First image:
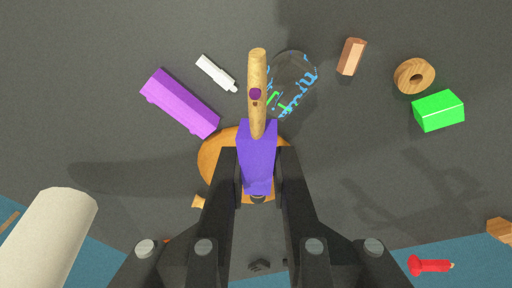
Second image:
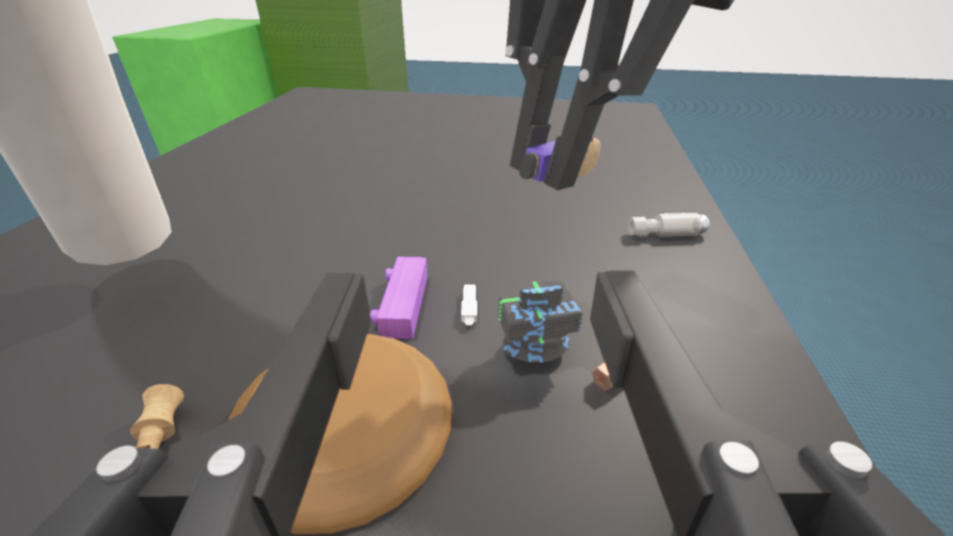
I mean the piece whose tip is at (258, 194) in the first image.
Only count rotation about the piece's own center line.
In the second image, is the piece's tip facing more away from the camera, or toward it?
toward
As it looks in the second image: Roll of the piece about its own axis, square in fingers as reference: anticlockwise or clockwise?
anticlockwise
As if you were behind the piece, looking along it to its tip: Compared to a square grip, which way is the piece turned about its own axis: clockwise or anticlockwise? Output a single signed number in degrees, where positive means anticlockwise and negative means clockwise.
-4
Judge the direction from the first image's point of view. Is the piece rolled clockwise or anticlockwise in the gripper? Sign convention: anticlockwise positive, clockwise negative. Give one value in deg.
-4
